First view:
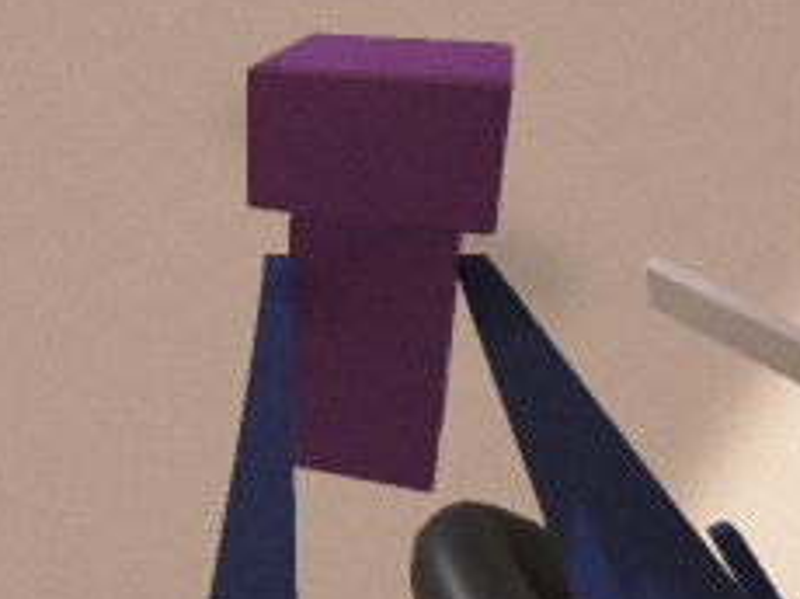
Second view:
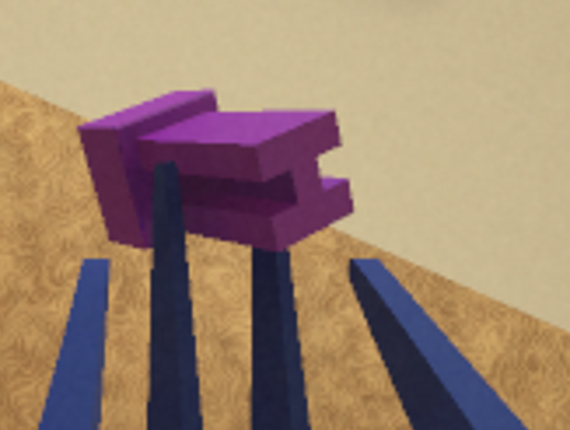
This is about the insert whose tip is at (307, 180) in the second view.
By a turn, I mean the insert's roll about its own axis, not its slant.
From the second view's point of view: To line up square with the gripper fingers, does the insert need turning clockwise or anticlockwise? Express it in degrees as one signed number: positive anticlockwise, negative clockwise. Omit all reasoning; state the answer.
-16
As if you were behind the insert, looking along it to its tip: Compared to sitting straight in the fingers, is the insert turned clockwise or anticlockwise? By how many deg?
Clockwise, 16 degrees
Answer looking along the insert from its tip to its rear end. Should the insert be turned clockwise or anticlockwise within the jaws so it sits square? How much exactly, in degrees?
Clockwise, 16 degrees
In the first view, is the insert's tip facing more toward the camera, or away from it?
Away
